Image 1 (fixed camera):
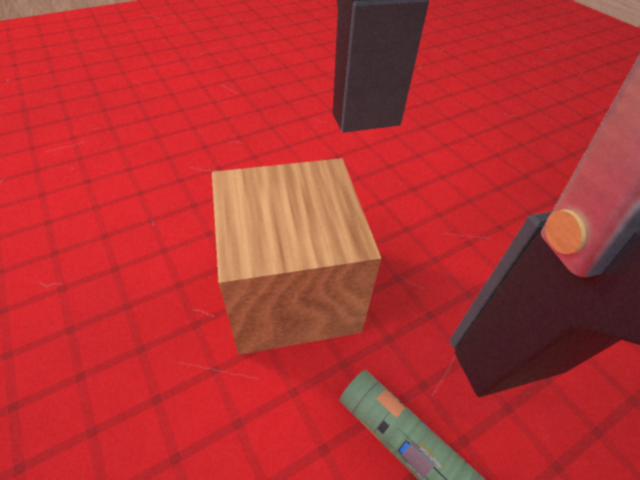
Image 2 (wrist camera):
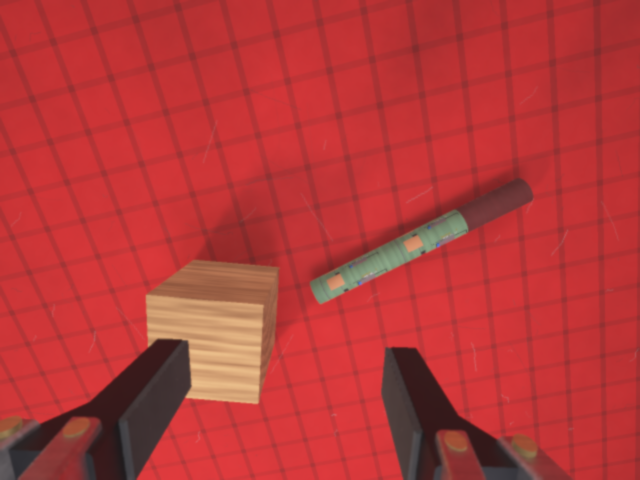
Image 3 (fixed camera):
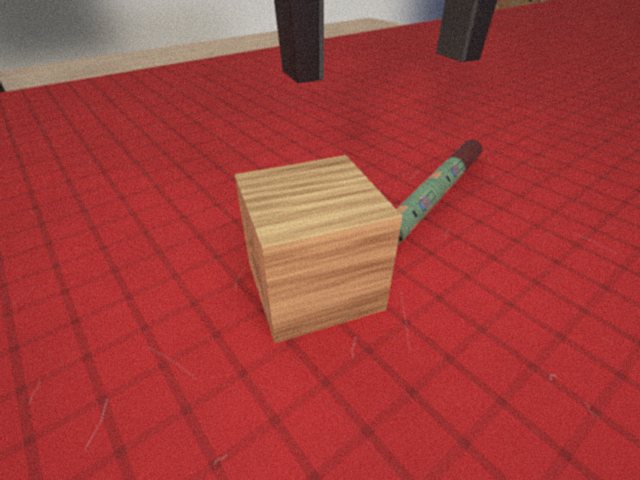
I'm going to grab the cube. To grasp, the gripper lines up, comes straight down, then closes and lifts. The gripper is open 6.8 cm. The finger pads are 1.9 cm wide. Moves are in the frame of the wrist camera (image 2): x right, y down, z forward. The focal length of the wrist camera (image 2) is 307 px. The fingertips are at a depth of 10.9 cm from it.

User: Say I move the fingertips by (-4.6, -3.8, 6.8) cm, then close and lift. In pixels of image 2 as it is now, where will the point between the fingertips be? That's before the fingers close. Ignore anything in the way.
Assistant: (219, 251)

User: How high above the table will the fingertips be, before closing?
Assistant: 2.3 cm

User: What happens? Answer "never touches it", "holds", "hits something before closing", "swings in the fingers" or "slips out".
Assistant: never touches it
